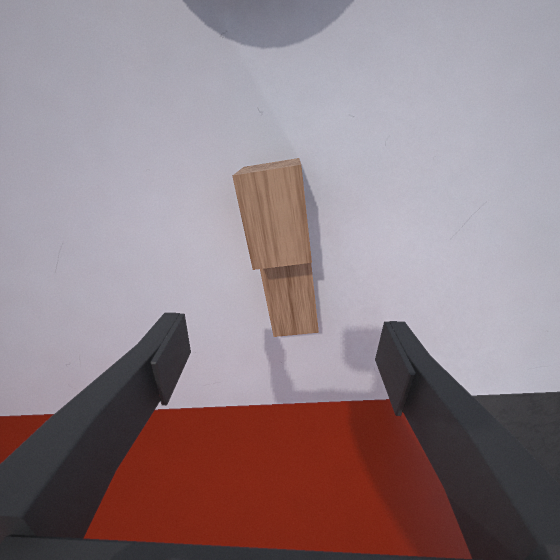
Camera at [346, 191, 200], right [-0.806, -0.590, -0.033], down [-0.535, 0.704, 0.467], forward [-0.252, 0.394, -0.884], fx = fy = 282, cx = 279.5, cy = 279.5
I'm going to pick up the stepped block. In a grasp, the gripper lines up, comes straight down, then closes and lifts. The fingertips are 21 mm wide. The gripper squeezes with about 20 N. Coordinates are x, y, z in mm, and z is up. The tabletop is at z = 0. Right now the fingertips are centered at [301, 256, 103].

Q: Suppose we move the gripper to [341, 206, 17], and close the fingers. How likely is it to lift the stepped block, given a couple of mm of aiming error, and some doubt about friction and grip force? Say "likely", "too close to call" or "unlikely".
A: likely

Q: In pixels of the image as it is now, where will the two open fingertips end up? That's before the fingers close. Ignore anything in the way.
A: [213, 156] and [351, 160]

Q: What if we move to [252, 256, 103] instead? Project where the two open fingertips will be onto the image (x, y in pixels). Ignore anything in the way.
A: [278, 382] and [452, 390]

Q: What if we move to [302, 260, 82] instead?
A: [195, 311] and [359, 317]

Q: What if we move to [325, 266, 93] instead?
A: [139, 307] and [319, 313]

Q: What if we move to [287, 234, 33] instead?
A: [258, 251] and [389, 256]

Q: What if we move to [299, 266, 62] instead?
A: [205, 299] and [348, 304]

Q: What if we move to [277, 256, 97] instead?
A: [236, 350] and [411, 357]

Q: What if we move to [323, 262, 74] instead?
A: [161, 283] and [322, 289]
